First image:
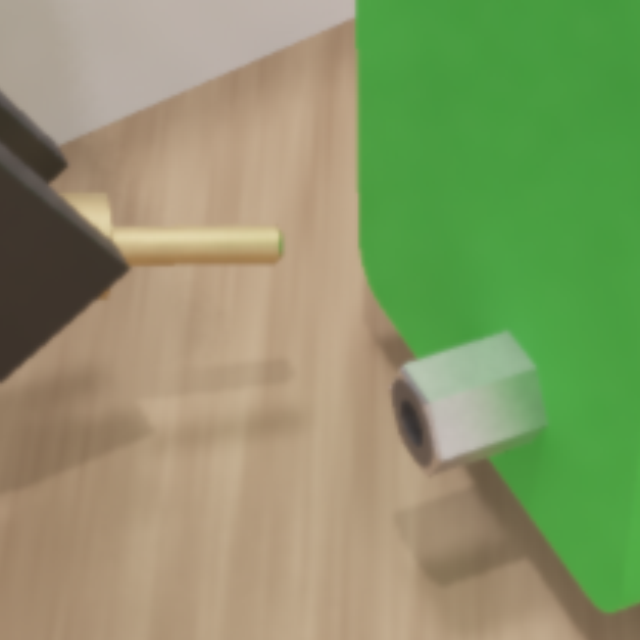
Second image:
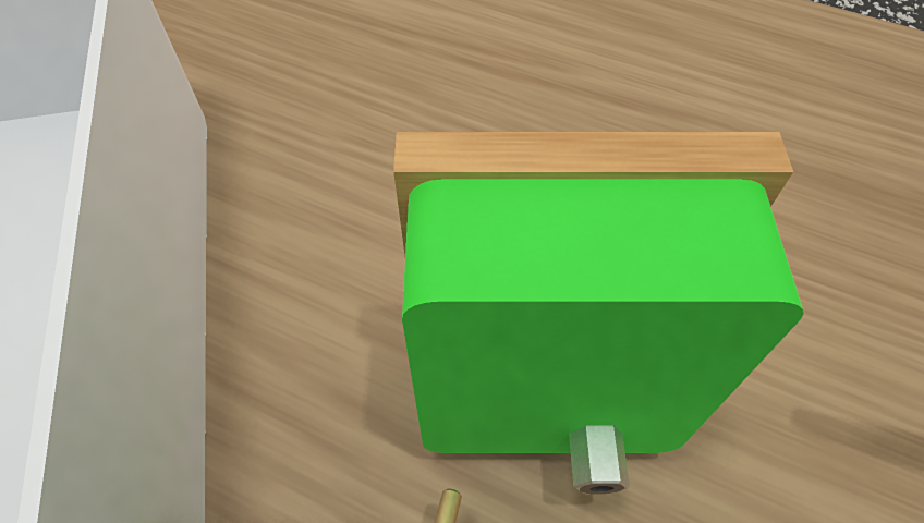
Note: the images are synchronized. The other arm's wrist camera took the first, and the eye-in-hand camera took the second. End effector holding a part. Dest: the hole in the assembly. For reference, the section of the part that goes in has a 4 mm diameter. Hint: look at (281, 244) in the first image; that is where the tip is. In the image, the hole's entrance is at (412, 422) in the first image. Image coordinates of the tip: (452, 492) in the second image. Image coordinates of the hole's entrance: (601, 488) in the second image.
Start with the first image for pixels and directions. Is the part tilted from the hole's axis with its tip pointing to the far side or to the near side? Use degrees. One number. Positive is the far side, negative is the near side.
-4

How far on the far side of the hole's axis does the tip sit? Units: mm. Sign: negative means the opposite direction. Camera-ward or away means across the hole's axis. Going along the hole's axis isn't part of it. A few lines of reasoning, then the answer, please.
The first image: tip at (281, 244), hole at (412, 422)
The second image: tip at (452, 492), hole at (601, 488)
Let g be the gap along the axis, d the offset away from the first image's camera, and s the offset downward in the first image
s ≈ -20.3 mm
In the first image it looks 6.9 mm out along the axis: 0.95 g + 0.32 d + 0.02 s = 6.9
In the second image it looks -29.0 mm across the axis (right is positive): -0.84 d + 0.54 s = -29.0
Solving: g = 0.5 mm, d = 21.5 mm
So: 21.5

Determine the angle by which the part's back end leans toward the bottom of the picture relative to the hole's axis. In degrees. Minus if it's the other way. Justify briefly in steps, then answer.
Tip at (281, 244)
10 mm back along its center line: (184, 245)
If it were straight, that would be at (190, 272)
The difference has a component of 27.6 px toward the top of the picture
At about 9.94 px/mm, that's 27.6 / 9.94 = 2.8 mm
Its back end leans asin(2.8 / 10) = 16° that way, so its tip points toward the bottom of the picture
So: -16

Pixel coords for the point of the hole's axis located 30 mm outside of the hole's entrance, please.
(108, 523)

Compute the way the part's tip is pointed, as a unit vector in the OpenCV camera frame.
[0.98, -0.03, 0.18]

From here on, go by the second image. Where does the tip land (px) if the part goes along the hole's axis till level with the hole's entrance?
(452, 489)

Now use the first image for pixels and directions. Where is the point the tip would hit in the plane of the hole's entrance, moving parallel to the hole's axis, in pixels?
(285, 243)

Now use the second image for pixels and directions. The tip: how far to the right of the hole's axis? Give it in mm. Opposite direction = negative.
-29.4
